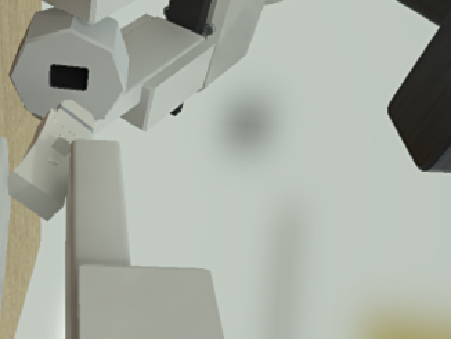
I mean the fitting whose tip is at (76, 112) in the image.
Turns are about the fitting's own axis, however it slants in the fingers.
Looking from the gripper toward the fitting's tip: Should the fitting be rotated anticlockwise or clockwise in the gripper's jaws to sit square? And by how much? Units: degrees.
30° anticlockwise
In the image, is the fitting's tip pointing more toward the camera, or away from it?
away
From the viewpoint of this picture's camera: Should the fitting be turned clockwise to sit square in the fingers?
no
